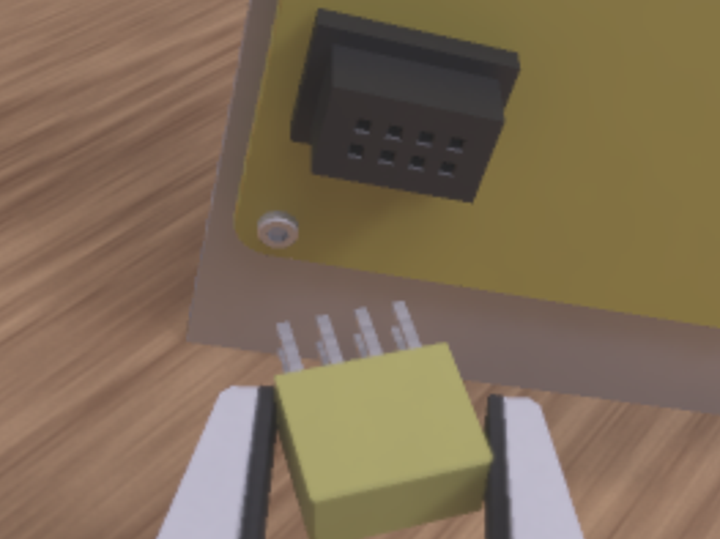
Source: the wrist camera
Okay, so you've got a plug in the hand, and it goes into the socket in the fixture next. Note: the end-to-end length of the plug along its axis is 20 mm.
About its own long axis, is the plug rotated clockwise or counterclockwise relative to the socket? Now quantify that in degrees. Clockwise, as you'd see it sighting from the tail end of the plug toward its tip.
12° counterclockwise
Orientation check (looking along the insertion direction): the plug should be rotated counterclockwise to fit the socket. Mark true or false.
False
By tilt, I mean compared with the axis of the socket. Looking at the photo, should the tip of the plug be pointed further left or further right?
It should be pointed further right.
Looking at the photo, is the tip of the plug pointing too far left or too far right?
It's pointing too far left.
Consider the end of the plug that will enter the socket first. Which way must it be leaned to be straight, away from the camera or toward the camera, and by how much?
Away from the camera, 4°
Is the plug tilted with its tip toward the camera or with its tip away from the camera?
It's tilted 4° with its tip toward the camera.
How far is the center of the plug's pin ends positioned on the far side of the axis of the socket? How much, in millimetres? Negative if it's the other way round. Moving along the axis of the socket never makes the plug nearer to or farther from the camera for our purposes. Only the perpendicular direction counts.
-5
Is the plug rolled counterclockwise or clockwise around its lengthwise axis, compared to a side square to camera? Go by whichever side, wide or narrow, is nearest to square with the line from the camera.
clockwise
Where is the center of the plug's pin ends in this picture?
[341, 328]
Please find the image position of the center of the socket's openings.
[406, 148]
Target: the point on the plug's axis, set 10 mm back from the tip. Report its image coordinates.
[370, 415]
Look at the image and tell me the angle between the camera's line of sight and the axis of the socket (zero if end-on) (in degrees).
39
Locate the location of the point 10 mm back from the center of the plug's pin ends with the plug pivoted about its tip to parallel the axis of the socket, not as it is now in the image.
[342, 414]
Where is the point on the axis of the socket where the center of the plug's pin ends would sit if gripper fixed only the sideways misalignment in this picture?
[423, 363]
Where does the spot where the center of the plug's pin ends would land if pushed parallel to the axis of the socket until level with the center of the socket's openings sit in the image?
[336, 110]
